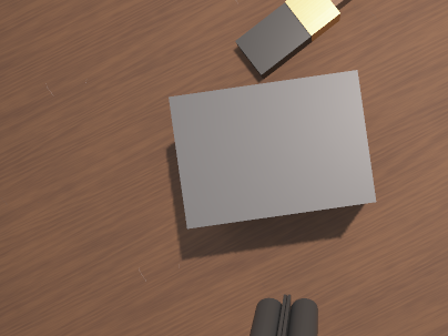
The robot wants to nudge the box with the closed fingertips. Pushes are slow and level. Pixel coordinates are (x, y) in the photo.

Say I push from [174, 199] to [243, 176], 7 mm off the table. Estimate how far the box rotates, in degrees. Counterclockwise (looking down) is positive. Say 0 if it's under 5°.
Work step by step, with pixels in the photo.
In the photo, it goes mostly right.
The center of mass is at [279, 156]. Projected to the push's height, it's at [283, 160].
The push's line passes through the center of mass.
Pushing right, through the center of mass, slides it with almost no turn.
Answer: 0
